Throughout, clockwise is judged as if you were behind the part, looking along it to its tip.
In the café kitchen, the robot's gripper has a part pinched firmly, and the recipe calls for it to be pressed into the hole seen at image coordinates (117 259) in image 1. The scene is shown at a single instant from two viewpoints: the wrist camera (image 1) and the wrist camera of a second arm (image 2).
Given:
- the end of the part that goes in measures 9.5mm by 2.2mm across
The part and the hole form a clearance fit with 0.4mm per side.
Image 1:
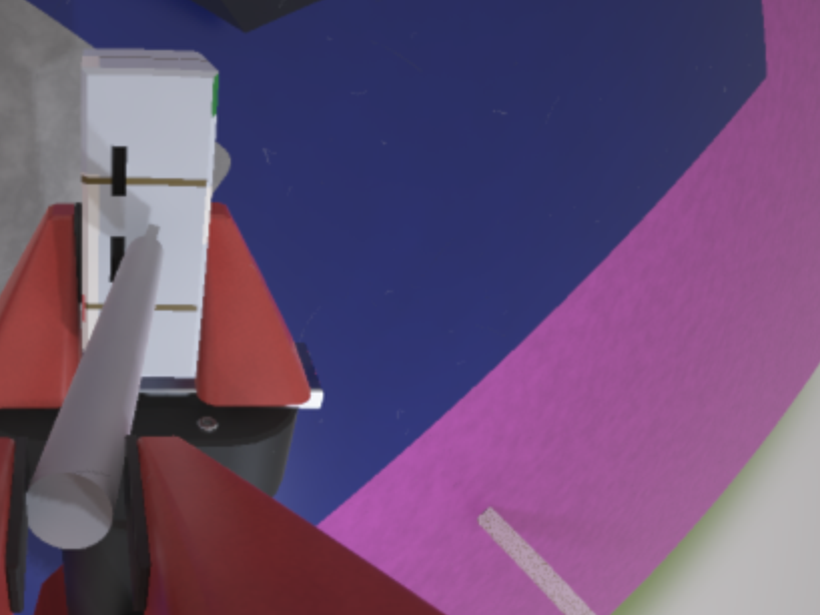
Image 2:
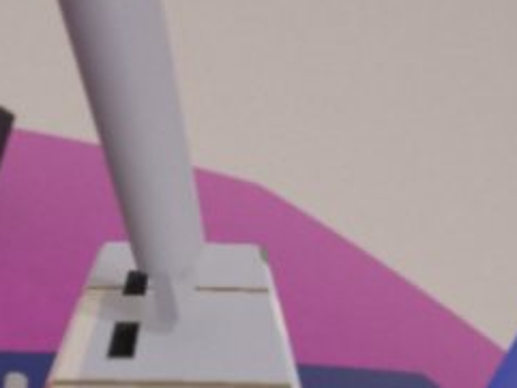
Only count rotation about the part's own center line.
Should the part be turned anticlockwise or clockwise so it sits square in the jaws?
Anticlockwise

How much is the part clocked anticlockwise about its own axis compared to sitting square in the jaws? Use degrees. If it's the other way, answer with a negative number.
-12

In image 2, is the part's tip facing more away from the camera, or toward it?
Away
